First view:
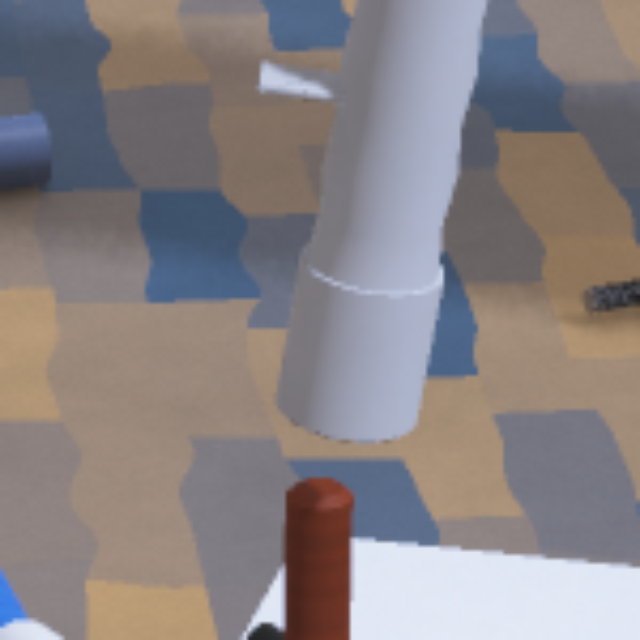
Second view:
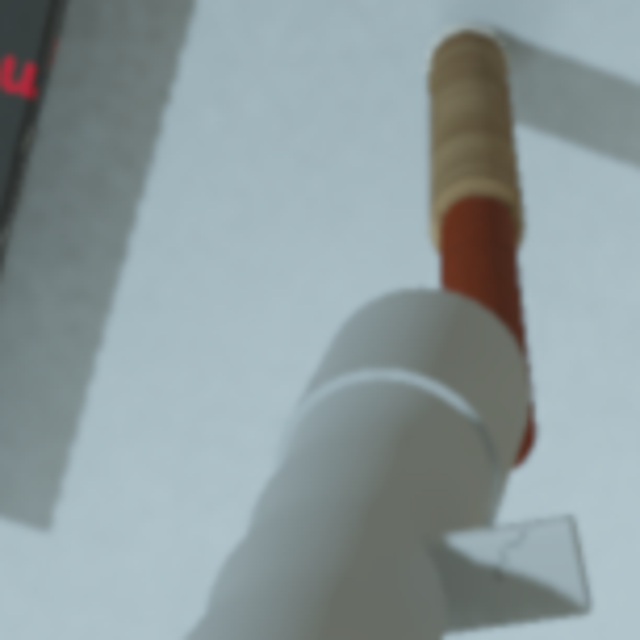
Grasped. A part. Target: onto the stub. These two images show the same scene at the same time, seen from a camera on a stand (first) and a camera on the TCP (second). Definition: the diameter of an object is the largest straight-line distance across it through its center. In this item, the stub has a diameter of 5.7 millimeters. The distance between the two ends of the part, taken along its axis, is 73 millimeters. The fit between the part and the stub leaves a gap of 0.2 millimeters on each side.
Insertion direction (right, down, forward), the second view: [0.00, -0.54, 0.84]
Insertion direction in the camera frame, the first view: [0.05, 0.89, 0.45]
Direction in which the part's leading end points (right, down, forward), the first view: [-0.09, 0.86, 0.50]
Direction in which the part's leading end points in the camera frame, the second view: [0.15, -0.53, 0.83]
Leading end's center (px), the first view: [345, 412]
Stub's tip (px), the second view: [490, 438]
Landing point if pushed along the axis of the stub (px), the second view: [426, 329]
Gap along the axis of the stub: 1.00 cm
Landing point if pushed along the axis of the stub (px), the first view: [343, 523]
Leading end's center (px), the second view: [426, 389]
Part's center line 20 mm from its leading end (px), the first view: [386, 188]
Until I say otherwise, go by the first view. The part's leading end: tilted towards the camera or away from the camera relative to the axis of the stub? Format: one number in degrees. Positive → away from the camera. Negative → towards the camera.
2
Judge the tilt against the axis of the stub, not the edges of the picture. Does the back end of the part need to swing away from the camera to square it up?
Yes
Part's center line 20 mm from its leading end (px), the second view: [365, 533]
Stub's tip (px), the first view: [319, 487]
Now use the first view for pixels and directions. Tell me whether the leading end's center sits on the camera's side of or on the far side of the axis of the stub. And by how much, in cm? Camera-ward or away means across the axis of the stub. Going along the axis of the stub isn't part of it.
0.75 cm to the camera's side
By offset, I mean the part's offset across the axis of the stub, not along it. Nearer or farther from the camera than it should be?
nearer
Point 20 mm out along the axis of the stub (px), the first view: [323, 265]
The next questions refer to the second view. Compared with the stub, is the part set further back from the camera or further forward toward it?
Further forward
